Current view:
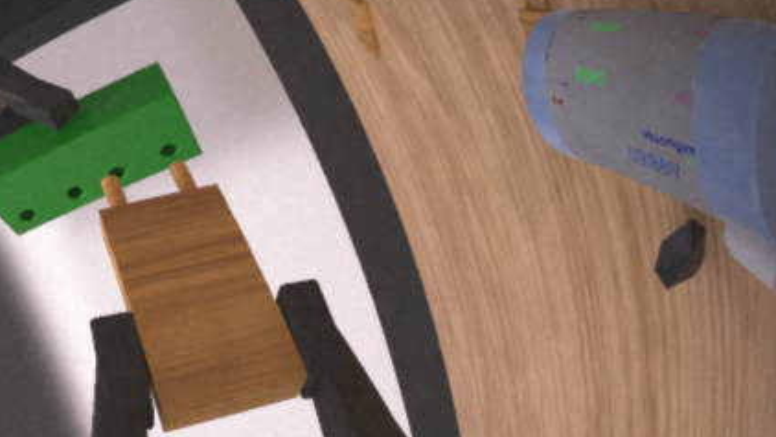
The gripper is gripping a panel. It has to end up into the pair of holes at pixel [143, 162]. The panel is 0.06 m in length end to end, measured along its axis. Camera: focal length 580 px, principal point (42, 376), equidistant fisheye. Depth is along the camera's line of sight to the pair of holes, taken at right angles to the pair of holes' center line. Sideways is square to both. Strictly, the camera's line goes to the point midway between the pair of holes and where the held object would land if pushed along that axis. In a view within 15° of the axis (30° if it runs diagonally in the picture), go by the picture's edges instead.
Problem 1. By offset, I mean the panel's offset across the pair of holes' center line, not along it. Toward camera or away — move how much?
19.7 mm away from the camera.
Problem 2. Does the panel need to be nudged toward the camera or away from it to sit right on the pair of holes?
Away from it
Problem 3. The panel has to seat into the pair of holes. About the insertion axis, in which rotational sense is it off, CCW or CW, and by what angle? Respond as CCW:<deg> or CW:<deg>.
CW:20
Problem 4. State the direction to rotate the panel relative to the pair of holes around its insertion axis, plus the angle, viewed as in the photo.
counterclockwise, 20°
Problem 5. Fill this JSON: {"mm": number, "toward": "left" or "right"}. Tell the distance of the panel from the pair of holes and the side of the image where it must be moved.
{"mm": 0.9, "toward": "right"}
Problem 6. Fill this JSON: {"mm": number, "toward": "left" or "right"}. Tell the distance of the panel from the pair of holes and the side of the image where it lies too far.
{"mm": 0.9, "toward": "left"}
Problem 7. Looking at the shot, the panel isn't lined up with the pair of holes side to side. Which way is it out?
Left
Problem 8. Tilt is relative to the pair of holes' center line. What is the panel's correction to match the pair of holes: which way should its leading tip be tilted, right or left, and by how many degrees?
Right, 4 degrees
